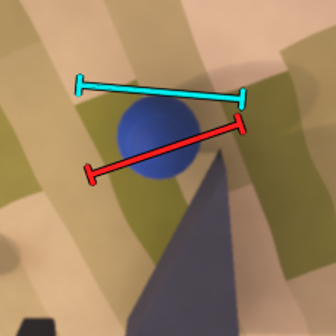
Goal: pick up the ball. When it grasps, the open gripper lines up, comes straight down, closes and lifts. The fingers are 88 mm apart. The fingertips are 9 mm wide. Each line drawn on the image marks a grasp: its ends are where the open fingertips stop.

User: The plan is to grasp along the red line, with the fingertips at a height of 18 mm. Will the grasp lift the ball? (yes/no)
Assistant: yes
